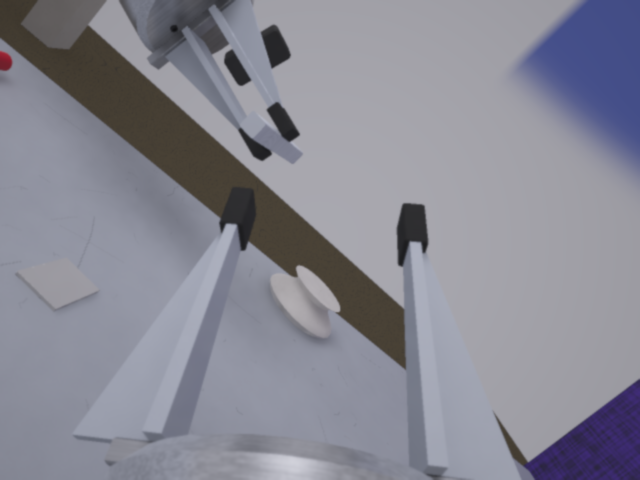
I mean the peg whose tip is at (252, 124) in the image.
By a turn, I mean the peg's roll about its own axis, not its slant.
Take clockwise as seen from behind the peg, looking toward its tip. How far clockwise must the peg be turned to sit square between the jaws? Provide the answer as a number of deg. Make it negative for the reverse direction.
-12.0
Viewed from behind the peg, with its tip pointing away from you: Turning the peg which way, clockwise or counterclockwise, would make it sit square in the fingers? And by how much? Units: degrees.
counterclockwise, 12.0°
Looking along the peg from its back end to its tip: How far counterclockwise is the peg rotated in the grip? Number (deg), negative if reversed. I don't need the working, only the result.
-12.0
